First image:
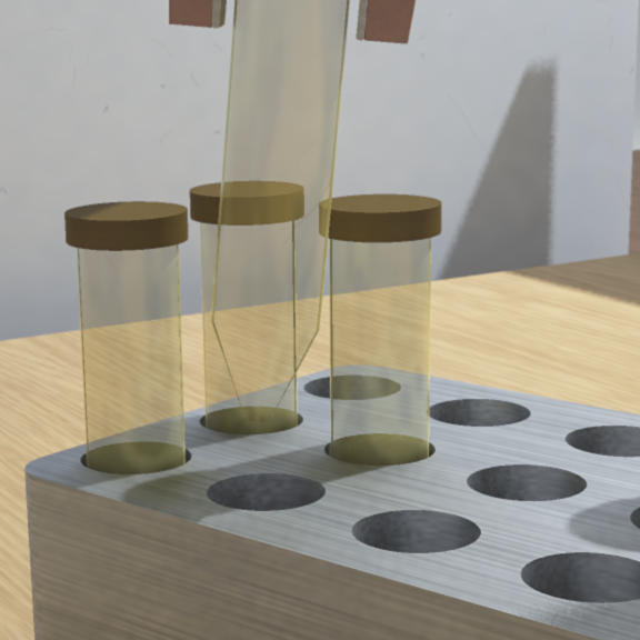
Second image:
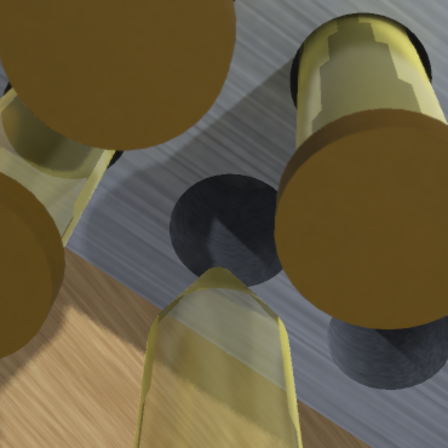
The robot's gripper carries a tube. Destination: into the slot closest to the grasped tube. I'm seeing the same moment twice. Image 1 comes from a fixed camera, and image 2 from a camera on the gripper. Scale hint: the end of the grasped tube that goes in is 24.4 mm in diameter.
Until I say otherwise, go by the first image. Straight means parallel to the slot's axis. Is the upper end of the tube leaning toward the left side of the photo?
No
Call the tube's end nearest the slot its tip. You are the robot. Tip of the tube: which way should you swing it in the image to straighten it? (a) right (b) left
a
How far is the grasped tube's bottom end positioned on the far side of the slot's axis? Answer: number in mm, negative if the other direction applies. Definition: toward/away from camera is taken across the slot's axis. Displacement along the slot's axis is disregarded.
-1
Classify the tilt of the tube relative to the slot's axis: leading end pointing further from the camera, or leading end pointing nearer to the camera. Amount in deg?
0°
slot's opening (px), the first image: [265, 491]
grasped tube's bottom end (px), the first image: [257, 418]
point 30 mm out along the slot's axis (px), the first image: [263, 365]
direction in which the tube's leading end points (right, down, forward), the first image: [-0.07, 0.96, 0.28]
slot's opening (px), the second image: [233, 232]
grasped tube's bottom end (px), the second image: [217, 280]
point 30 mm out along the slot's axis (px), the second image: [219, 312]
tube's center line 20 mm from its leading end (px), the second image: [217, 342]
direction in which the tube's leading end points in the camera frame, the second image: [0.00, -0.36, 0.93]
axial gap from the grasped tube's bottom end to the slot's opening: 18 mm
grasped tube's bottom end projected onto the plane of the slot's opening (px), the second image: [226, 235]
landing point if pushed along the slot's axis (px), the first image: [259, 492]
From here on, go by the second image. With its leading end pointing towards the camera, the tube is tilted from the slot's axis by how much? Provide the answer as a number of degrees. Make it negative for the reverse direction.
-1
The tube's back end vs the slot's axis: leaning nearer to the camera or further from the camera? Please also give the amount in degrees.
1° nearer
